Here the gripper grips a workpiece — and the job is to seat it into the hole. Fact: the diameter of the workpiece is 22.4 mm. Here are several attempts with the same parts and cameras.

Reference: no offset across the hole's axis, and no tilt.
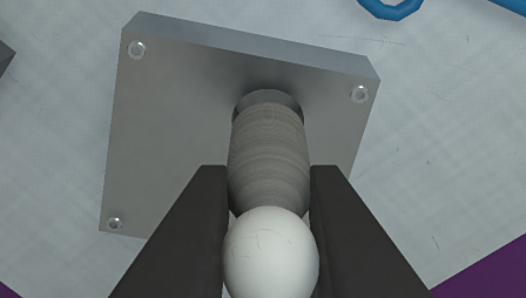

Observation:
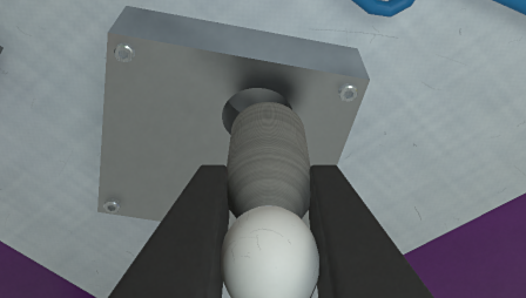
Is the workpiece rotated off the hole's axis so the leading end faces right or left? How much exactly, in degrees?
0°
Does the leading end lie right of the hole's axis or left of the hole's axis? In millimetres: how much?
Right, 3.2 mm

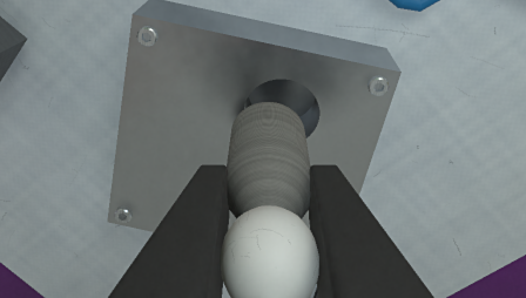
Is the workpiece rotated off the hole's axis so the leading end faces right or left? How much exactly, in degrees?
Left, 2°
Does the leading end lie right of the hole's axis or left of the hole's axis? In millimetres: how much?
Left, 4.0 mm

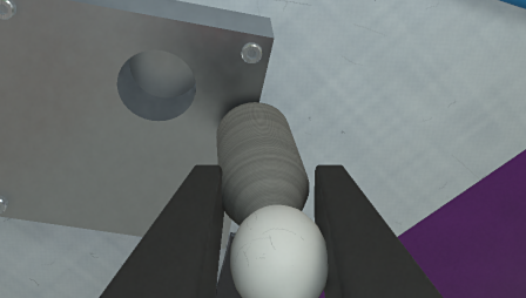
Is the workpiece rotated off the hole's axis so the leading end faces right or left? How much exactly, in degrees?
Left, 5°
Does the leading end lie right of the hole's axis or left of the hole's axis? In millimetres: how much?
Right, 30.8 mm

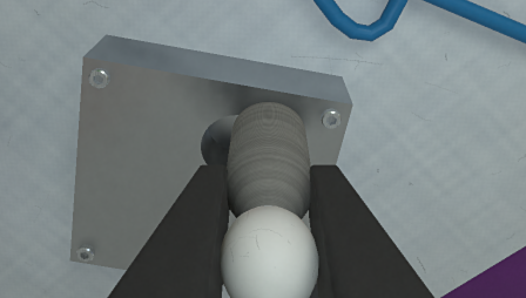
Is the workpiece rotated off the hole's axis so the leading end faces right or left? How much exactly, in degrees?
0°
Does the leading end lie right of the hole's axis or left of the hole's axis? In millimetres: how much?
Right, 9.2 mm

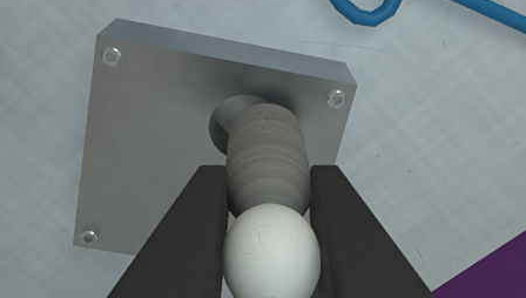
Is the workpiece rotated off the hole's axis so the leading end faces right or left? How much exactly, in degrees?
0°
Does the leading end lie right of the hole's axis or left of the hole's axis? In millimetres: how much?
Right, 6.4 mm
